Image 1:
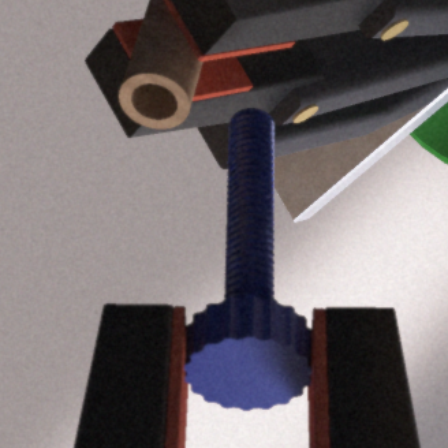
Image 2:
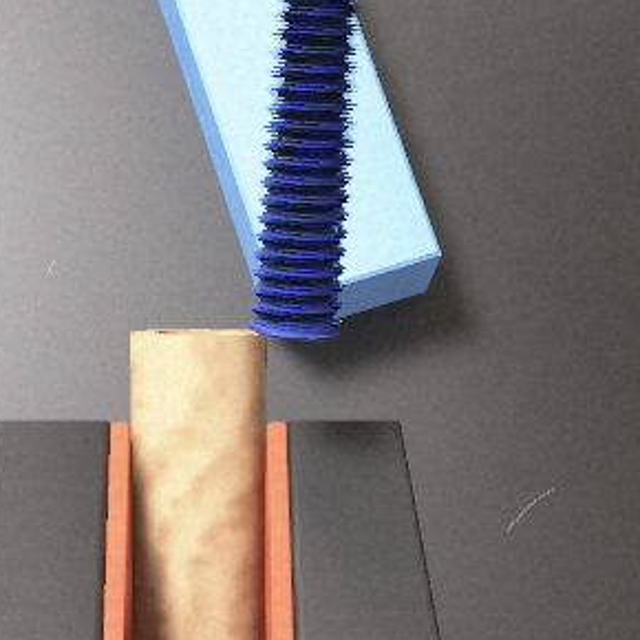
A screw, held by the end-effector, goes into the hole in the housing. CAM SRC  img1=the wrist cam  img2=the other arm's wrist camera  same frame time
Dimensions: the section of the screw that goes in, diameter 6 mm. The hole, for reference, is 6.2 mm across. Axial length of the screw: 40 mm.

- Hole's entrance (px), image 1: [154, 102]
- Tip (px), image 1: [251, 123]
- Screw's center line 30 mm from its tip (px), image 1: [249, 304]
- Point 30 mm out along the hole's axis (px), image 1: [102, 274]
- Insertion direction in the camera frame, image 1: [0.16, -0.77, 0.62]
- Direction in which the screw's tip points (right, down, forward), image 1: [0.02, -0.79, 0.61]
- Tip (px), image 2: [294, 332]
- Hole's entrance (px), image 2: [198, 332]
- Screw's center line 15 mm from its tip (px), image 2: [312, 95]
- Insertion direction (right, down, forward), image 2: [0.00, 1.00, 0.09]
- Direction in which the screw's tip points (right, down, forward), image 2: [-0.06, 0.97, 0.22]
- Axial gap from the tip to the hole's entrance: 0.5 mm
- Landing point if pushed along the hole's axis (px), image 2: [294, 341]
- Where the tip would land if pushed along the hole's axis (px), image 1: [252, 120]
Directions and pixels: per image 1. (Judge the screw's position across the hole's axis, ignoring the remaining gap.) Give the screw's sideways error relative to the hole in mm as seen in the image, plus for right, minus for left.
+12.9 mm
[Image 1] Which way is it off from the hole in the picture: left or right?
Right
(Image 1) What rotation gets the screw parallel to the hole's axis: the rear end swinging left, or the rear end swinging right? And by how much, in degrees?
Left, 8.3°
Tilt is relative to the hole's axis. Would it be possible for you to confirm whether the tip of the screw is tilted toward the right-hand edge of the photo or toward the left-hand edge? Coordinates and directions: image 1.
It is tilted toward the left-hand edge.
